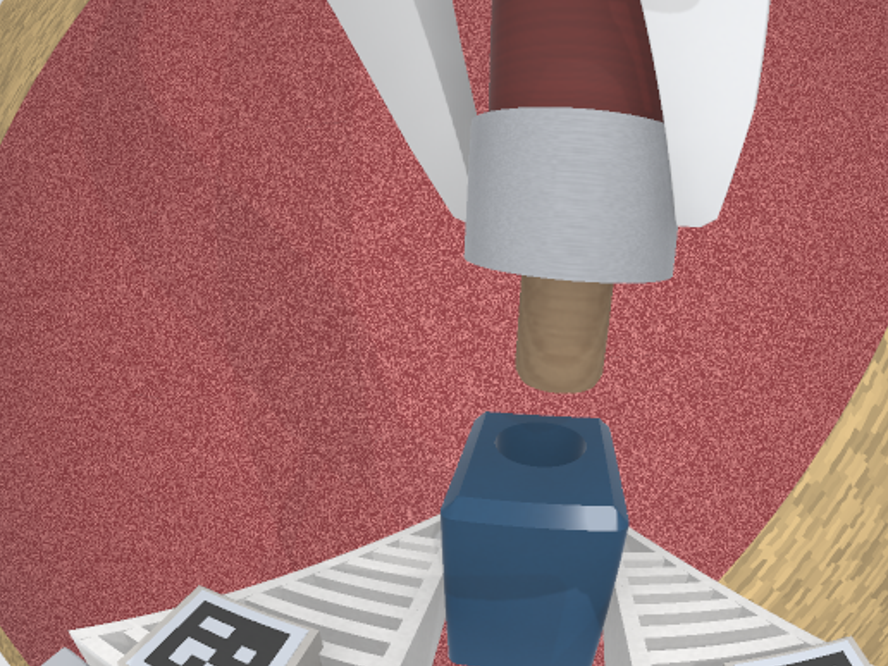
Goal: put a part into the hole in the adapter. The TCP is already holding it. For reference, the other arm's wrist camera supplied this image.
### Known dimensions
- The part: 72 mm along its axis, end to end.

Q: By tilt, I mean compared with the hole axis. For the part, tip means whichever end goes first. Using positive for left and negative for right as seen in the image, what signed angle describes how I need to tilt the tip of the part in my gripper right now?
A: -2°
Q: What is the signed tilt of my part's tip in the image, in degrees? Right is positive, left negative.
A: -2°
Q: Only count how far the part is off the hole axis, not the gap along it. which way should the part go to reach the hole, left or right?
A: left
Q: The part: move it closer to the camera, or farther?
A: Closer
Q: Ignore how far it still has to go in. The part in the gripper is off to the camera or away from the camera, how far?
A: Away from the camera, 4 mm.
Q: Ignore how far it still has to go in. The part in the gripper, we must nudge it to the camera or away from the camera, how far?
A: To the camera, 4 mm.
